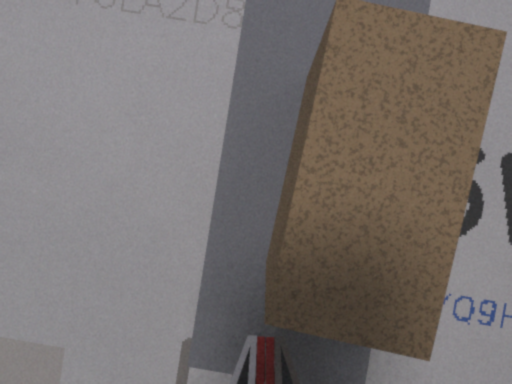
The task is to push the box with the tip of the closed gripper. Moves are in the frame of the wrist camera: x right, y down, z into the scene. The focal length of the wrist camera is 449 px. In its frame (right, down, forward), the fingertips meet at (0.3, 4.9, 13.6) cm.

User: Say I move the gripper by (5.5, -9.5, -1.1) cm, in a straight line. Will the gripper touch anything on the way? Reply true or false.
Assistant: true

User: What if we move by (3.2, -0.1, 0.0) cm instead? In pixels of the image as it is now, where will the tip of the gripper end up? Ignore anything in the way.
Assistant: (371, 347)
